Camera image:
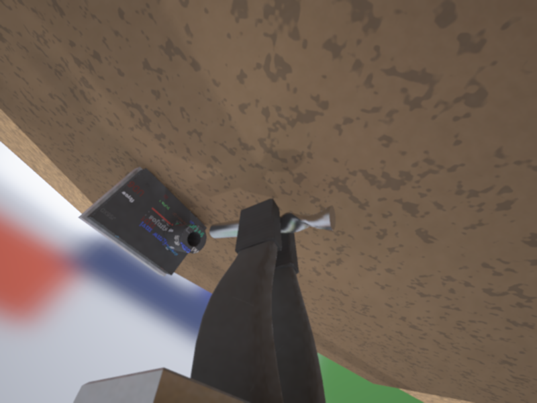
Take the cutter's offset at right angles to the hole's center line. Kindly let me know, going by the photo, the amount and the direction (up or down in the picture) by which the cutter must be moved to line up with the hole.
Down, 6.8 mm
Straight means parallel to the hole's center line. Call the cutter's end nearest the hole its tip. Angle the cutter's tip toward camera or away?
toward
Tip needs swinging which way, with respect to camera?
Toward the camera.
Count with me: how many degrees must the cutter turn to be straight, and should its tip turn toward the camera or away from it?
6 degrees, toward the camera.
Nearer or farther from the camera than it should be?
nearer
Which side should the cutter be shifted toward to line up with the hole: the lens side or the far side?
the far side
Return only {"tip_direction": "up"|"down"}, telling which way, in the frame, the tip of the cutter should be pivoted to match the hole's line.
{"tip_direction": "up"}
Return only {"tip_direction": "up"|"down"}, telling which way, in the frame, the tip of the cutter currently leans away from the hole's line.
{"tip_direction": "down"}
